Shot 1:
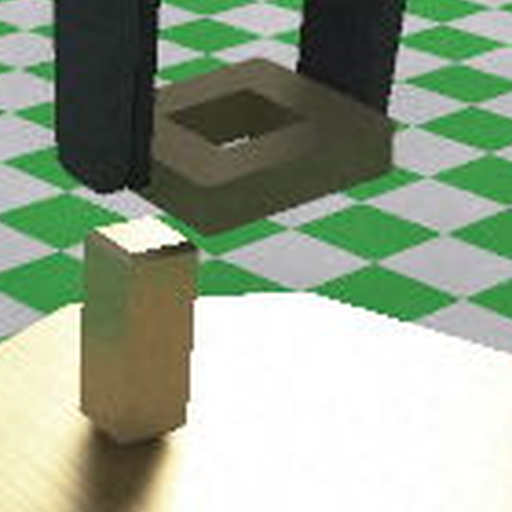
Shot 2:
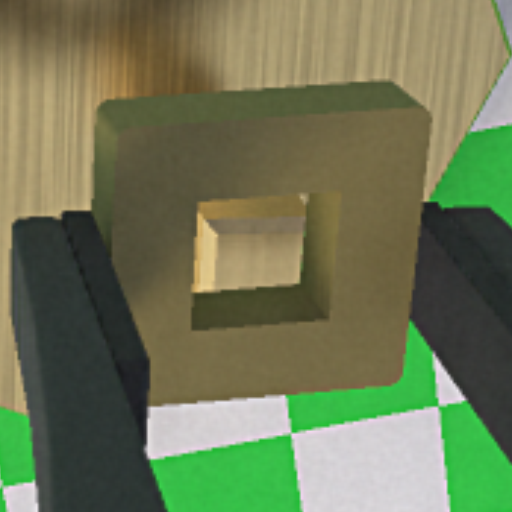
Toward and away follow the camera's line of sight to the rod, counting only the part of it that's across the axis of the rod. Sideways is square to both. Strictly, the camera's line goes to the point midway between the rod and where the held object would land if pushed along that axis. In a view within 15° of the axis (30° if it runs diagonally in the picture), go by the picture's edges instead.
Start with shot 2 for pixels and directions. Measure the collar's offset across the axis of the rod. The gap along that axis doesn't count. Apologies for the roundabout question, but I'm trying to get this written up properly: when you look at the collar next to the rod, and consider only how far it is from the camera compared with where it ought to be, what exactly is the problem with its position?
It's too close to the camera
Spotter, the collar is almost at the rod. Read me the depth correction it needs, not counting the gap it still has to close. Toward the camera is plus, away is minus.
-9.5 mm
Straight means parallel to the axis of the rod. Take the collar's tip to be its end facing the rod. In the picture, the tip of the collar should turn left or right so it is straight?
right
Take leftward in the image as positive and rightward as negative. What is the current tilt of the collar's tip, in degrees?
5°
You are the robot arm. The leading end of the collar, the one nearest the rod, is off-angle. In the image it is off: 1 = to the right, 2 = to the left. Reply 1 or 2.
2
